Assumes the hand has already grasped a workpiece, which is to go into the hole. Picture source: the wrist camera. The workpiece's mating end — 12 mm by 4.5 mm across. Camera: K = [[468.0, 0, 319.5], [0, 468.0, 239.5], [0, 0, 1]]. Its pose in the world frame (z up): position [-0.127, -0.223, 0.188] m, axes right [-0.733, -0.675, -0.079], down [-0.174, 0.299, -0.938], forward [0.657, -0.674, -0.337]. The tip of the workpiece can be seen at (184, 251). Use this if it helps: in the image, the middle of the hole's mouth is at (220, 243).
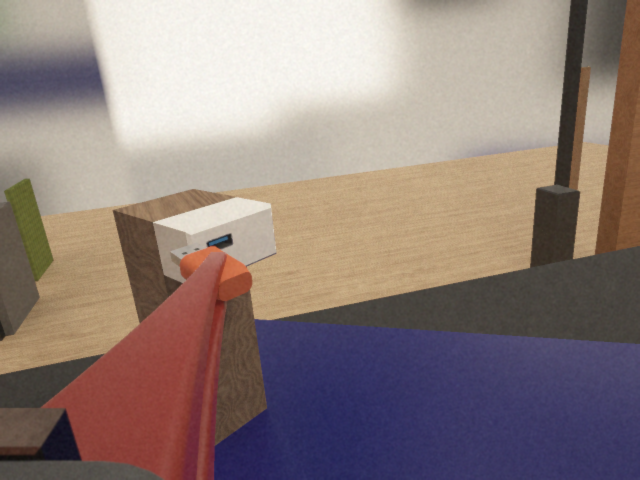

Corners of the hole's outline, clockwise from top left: (206, 242), (231, 233), (232, 244), (208, 253)
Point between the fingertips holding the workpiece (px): (221, 269)
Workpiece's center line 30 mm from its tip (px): (225, 279)
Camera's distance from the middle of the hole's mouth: 20.6 cm
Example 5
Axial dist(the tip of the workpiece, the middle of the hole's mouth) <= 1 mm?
Yes
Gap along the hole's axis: 0.9 mm
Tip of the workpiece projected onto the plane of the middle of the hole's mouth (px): (183, 251)
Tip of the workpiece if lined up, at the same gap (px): (221, 243)
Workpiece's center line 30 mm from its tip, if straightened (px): (229, 267)
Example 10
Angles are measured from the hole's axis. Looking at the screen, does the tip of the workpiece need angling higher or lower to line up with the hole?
Lower
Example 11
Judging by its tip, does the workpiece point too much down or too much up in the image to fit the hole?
up
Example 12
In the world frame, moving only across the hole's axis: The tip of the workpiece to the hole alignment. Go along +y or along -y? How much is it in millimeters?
-y, 17.7 mm
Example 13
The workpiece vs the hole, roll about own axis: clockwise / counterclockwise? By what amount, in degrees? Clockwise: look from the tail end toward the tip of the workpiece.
Counterclockwise, 1°
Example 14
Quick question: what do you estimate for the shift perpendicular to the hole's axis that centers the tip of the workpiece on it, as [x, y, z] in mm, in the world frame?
[0.0, -17.7, -2.3]
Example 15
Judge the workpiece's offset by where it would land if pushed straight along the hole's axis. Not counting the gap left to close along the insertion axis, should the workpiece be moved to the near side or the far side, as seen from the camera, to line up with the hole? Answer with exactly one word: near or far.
far
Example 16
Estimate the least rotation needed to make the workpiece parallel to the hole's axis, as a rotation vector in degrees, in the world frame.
[0, 7, 5]
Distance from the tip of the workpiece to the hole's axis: 17.8 mm
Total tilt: 9°
